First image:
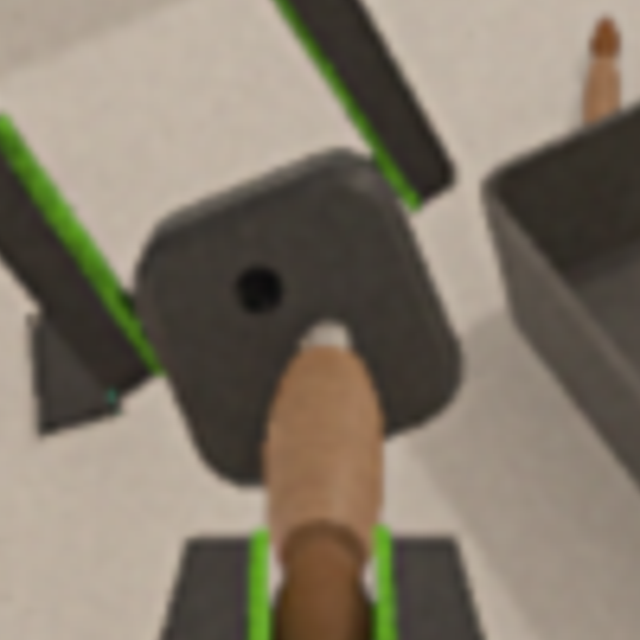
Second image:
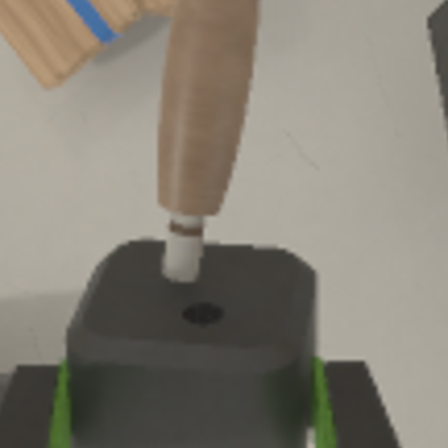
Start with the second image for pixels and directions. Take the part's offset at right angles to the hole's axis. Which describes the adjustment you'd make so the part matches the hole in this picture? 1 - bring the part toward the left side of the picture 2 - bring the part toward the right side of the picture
2
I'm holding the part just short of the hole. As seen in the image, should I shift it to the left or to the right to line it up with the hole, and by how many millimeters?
To the right, 2.4 mm
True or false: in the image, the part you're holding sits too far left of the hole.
True
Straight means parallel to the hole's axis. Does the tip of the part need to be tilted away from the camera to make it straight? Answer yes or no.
yes
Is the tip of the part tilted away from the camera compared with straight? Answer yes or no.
no
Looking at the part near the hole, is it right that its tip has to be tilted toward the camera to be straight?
No
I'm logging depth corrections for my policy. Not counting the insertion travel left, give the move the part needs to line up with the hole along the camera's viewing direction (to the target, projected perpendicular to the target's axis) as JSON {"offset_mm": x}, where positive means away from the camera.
{"offset_mm": -6.9}
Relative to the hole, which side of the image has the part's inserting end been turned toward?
Left
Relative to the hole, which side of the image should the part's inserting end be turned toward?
Right
